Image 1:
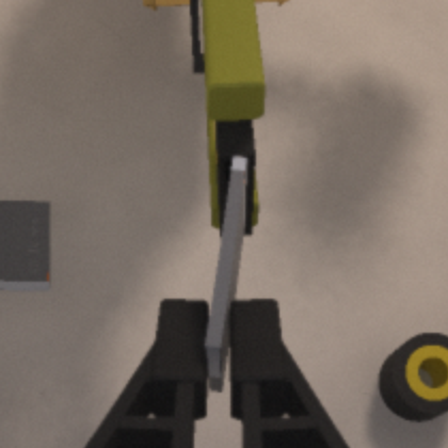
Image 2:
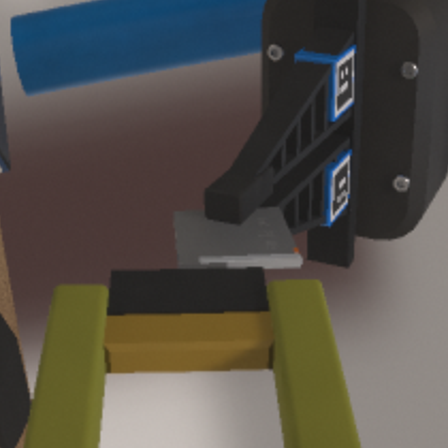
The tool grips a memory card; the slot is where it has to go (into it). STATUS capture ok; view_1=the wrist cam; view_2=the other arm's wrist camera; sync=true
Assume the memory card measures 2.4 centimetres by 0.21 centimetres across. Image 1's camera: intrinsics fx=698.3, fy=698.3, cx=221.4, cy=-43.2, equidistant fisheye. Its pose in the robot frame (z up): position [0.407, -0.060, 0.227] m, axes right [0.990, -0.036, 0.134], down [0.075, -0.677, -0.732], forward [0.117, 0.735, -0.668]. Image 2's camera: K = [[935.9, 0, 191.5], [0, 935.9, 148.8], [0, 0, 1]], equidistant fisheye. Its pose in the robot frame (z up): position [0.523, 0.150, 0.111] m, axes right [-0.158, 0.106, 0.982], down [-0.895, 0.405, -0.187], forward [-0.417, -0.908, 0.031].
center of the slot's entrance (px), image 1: x=236, y=199
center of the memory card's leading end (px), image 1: x=239, y=195
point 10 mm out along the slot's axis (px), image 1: x=239, y=245
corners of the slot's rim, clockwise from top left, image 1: x=225, y=160, x=248, y=159, x=245, y=233, x=226, y=234
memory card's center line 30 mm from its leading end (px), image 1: x=216, y=360
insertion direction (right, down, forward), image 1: [-0.05, -0.61, 0.79]
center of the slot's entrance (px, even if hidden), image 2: x=187, y=283
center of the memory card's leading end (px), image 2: x=240, y=265
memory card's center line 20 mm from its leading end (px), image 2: x=231, y=231
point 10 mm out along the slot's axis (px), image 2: x=186, y=255
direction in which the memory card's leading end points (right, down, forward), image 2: [0.05, 0.25, -0.97]
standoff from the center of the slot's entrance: 5.7 mm
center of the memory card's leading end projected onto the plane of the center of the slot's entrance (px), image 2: x=242, y=281
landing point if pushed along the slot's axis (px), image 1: x=237, y=168

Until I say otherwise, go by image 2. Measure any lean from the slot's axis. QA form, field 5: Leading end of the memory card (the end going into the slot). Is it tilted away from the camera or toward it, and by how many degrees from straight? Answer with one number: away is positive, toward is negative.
-10.0°

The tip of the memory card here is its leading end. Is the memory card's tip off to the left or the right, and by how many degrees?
The right, 2.6°

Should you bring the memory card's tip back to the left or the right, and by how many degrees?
The left, 2.6°

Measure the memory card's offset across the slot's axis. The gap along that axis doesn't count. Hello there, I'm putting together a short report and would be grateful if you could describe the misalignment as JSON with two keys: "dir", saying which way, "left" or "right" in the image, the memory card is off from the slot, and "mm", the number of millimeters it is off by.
{"dir": "right", "mm": 10.3}

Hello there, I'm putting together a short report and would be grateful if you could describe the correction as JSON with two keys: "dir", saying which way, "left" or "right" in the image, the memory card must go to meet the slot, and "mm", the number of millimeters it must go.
{"dir": "left", "mm": 10.3}

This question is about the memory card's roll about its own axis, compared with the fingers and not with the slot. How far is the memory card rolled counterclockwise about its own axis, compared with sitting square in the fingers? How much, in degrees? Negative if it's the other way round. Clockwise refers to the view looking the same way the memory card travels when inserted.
0.2

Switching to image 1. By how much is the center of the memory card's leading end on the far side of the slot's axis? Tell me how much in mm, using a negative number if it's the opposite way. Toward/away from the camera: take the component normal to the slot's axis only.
-10.3
